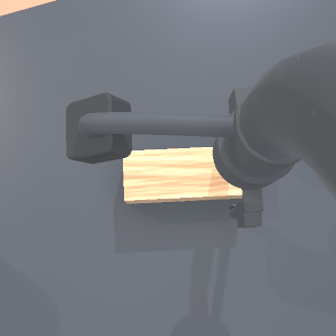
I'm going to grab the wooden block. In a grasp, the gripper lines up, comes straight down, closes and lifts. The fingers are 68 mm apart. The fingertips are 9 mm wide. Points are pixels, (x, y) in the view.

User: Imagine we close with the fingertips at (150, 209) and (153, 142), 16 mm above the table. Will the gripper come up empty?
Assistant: No
